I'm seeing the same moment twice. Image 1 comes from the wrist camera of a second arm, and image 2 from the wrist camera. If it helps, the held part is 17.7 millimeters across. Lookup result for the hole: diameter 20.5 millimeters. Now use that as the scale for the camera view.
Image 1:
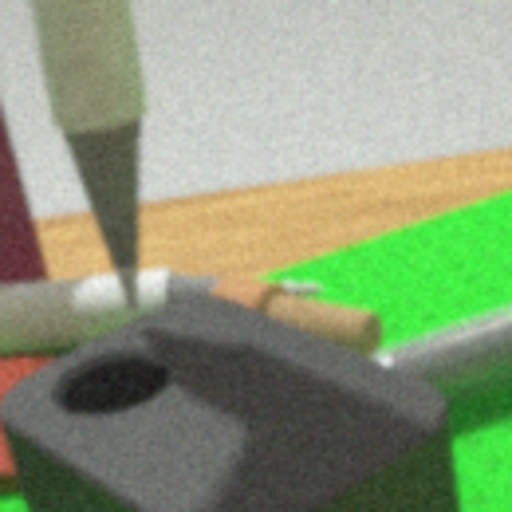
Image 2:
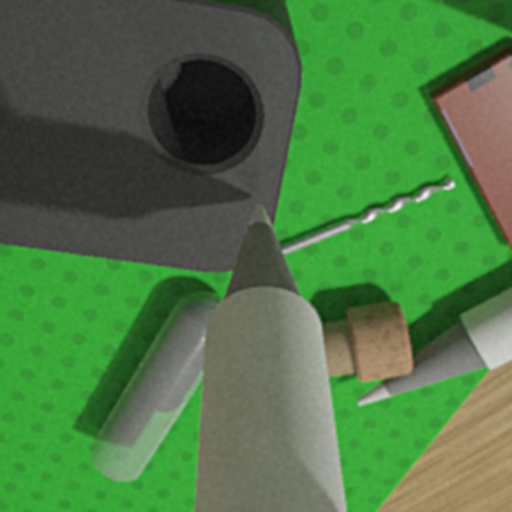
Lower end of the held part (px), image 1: (133, 308)
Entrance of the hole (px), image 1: (113, 381)
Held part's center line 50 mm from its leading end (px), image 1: (89, 55)
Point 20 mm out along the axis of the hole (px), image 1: (88, 285)
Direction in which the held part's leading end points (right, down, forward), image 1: [0.12, 0.89, 0.44]
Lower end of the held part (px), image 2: (258, 208)
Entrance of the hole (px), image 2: (201, 116)
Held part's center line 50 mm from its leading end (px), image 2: (265, 383)
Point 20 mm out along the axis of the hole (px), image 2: (195, 155)
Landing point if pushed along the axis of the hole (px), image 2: (258, 199)
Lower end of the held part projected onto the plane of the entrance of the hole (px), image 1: (137, 326)
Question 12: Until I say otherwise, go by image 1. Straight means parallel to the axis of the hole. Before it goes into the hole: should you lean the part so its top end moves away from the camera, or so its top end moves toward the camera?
toward
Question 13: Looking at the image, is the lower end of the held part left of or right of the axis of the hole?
Right
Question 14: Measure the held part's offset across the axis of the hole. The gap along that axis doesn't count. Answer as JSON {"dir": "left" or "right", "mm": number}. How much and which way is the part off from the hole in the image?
{"dir": "right", "mm": 7}
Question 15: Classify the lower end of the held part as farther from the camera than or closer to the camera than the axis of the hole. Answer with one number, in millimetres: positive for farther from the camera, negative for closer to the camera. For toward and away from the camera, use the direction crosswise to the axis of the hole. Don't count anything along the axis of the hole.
19
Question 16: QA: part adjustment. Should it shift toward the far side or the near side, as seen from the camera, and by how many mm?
Near side, 19 mm
